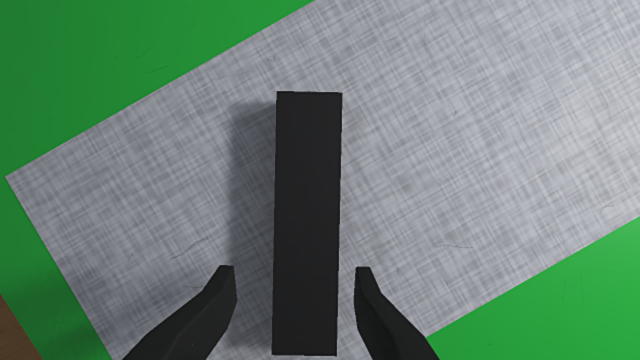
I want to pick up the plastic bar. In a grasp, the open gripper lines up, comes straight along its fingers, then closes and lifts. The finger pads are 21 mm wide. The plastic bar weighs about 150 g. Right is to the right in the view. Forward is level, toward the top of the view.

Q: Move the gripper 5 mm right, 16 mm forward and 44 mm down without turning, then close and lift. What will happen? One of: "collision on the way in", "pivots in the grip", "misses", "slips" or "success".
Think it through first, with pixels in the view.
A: Open fingertips: (263, 231) and (354, 232)
Their height above the table: 26 mm
Way in: clear.
The fingers overlap it by 3 mm from their tips.
Width at the pads: 39 mm
Once gripped, the pads press on it head-on.
Weight: about 150 g
Center of mass: (307, 221)
The pads can hold that.
Answer: success
